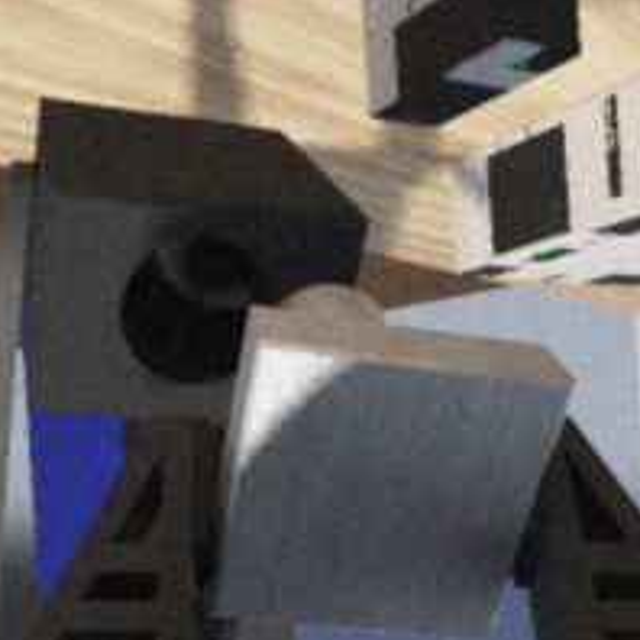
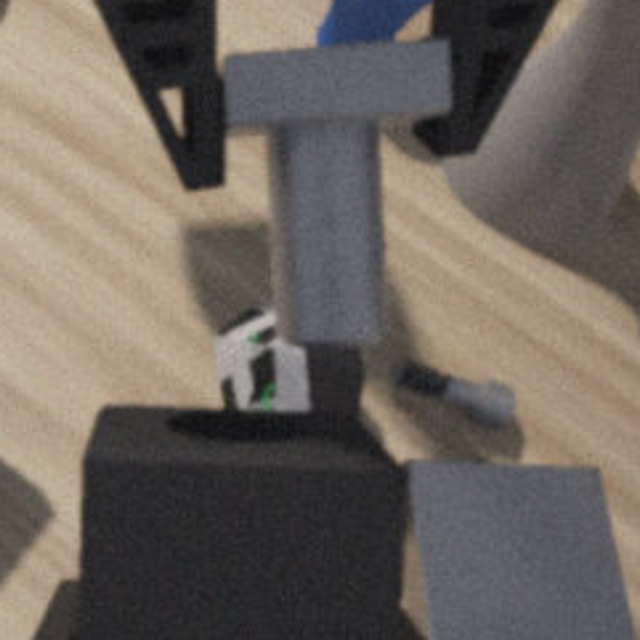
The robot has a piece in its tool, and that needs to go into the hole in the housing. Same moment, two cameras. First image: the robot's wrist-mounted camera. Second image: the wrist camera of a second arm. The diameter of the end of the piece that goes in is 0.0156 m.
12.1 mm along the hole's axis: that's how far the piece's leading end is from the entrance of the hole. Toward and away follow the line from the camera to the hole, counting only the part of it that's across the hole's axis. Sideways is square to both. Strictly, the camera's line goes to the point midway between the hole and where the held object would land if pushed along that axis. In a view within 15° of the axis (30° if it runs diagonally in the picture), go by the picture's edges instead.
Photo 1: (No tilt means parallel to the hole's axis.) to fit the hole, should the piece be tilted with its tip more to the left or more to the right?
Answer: left

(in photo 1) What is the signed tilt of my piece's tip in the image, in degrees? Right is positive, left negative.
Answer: 5°

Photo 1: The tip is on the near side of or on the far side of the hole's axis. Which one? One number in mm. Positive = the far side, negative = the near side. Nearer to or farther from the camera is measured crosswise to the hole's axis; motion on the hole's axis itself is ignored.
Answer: +6

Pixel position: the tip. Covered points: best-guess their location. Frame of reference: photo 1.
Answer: (323, 345)

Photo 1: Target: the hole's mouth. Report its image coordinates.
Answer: (197, 313)

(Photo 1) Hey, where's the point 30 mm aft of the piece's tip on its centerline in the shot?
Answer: (367, 461)

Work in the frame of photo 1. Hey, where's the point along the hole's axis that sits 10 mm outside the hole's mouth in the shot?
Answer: (208, 342)

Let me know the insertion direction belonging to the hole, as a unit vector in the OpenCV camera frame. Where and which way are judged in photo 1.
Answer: [-0.16, -0.49, 0.86]

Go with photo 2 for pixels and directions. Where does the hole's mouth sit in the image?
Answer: (234, 426)

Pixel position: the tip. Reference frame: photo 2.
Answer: (332, 340)

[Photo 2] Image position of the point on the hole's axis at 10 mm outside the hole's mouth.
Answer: (237, 354)

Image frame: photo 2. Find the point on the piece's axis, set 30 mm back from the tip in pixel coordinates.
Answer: (321, 123)

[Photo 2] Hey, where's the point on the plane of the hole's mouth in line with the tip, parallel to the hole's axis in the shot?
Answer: (328, 427)

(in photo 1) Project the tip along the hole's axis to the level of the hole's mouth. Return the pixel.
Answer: (301, 310)

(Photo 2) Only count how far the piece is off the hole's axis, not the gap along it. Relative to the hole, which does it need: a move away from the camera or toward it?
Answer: toward
